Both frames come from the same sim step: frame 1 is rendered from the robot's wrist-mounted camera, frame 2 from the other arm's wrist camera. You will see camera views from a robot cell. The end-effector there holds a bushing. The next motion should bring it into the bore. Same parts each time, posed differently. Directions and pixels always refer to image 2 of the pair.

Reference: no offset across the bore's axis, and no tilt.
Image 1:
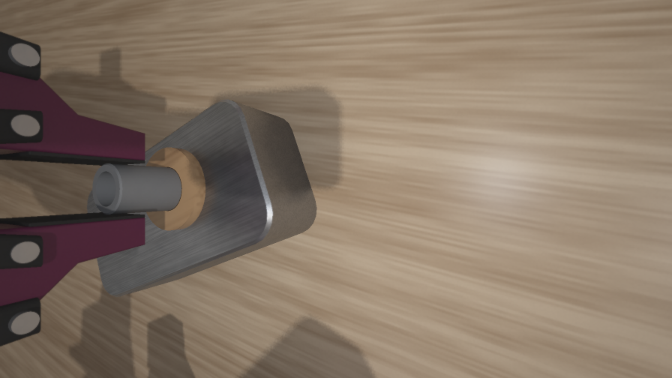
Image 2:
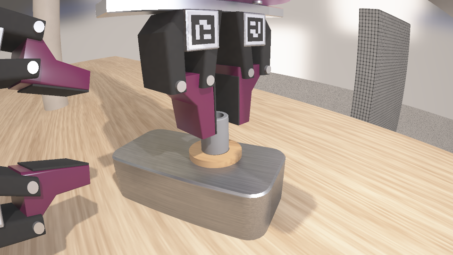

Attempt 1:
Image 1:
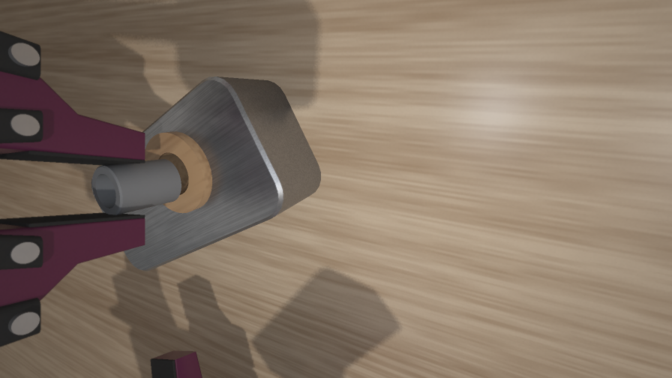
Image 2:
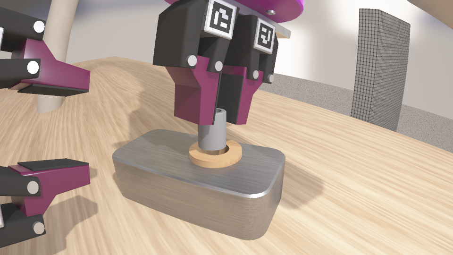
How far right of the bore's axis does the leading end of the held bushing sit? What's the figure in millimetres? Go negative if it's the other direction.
-1.6
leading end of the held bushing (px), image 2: [212, 145]
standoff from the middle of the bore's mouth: 2.5 mm

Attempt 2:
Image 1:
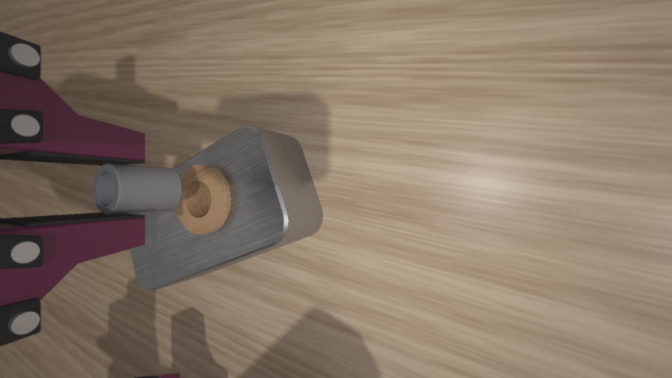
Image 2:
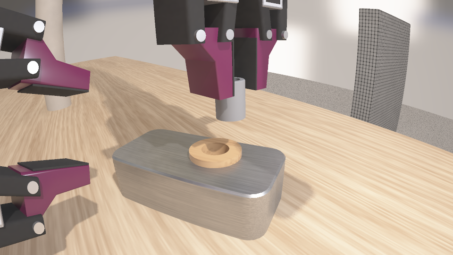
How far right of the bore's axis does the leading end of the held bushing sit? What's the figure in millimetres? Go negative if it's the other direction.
8.8
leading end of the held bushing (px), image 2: [230, 116]
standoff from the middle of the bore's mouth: 19.6 mm

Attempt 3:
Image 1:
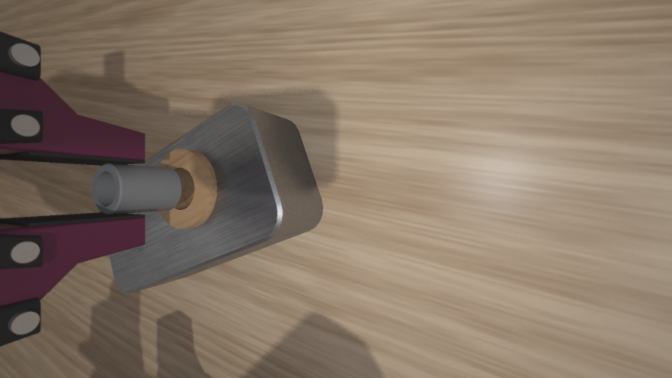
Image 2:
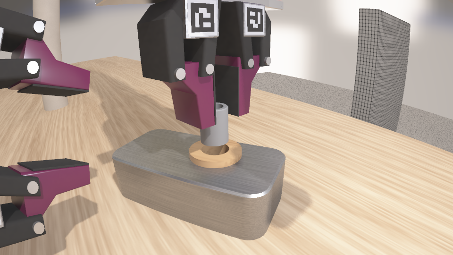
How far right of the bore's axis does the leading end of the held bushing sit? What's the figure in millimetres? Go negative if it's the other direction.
-0.1
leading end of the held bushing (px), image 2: [214, 140]
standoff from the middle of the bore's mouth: 5.1 mm

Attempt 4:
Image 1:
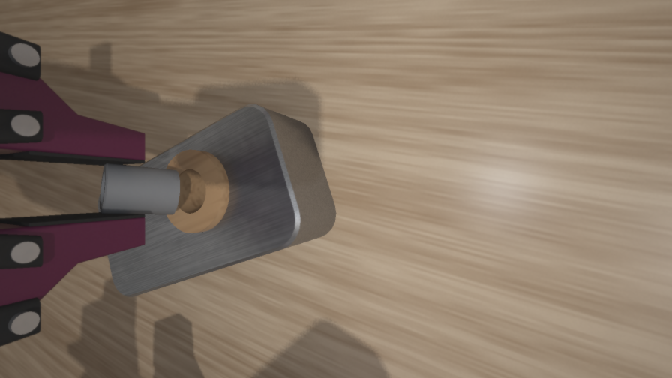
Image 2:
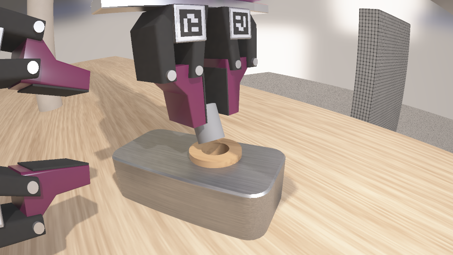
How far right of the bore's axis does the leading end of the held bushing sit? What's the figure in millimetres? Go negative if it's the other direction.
-1.8
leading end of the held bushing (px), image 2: [211, 140]
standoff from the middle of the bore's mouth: 4.5 mm

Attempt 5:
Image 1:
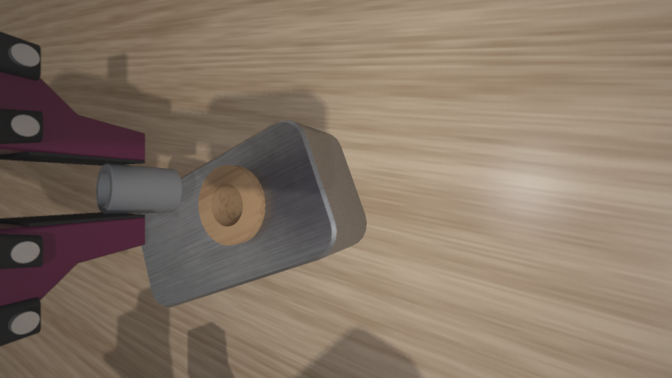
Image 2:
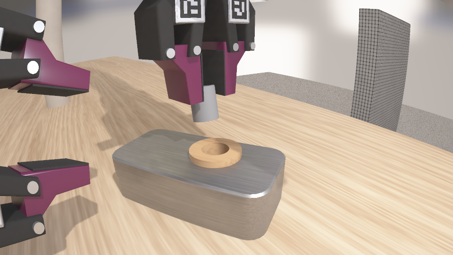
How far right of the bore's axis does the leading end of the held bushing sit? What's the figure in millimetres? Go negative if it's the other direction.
-4.4
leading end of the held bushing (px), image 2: [206, 119]
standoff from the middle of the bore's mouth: 12.6 mm
